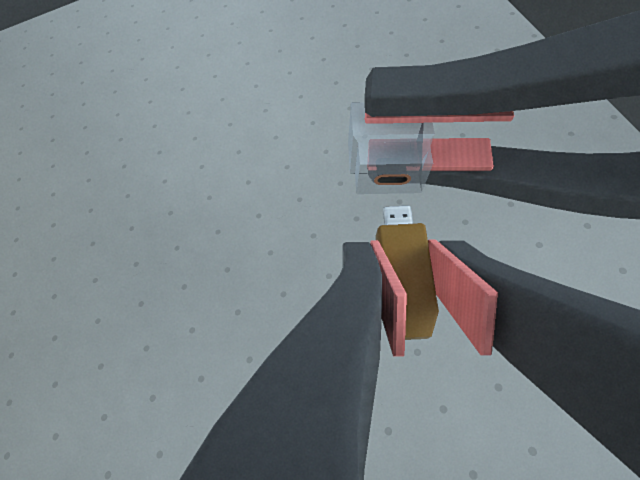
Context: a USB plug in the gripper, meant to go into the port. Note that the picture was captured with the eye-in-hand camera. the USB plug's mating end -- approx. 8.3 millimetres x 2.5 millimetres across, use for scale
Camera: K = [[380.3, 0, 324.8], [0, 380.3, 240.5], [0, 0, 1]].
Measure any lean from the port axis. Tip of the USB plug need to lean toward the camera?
No
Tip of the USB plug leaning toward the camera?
Yes
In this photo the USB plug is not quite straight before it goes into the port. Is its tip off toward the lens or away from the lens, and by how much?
Toward the lens, 5°
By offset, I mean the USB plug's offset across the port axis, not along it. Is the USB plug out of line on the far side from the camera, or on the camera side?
On the far side from the camera, 1.6 mm.
